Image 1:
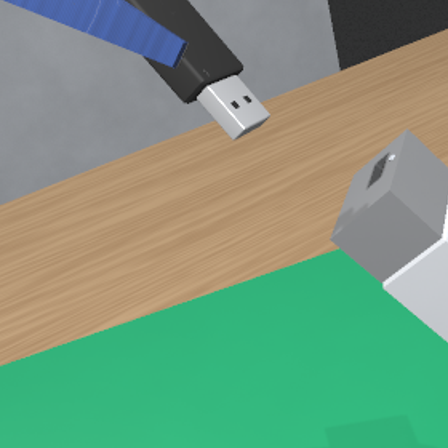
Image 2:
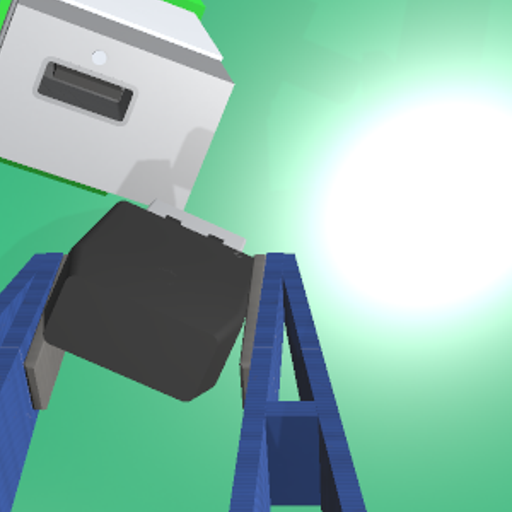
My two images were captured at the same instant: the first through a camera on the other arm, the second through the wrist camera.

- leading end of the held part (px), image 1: (252, 128)
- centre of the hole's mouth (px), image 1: (378, 170)
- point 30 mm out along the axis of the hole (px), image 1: (286, 86)
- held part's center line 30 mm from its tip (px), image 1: (159, 20)
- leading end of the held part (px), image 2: (194, 234)
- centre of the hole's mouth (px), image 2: (85, 91)
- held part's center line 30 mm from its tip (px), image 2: (147, 311)
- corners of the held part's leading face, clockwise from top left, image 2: (155, 197), (247, 238), (232, 271), (140, 231)
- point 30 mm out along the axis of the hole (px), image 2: (89, 149)
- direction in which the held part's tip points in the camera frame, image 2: [0.00, -0.17, 0.99]
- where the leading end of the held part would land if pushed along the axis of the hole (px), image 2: (172, 163)
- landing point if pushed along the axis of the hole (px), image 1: (352, 214)
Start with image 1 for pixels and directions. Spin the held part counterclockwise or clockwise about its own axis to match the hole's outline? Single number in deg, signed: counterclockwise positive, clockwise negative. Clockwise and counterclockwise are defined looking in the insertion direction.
+1.8
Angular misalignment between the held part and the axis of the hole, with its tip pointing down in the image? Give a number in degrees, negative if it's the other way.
+7.9
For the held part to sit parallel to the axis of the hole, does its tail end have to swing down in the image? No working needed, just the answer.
yes
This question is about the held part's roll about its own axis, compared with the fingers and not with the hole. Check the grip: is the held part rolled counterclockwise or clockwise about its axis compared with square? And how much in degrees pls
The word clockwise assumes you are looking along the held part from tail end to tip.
clockwise, 24.7 deg
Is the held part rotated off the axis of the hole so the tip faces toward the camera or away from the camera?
toward
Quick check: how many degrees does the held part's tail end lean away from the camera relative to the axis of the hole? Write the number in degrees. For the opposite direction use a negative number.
+13.1
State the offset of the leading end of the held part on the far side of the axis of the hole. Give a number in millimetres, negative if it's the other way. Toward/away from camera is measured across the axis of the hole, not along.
-10.2
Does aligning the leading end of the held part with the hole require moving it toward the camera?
no
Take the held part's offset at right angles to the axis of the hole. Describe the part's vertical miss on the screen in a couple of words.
Too far down
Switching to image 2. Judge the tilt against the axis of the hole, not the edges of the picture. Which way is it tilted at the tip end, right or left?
right
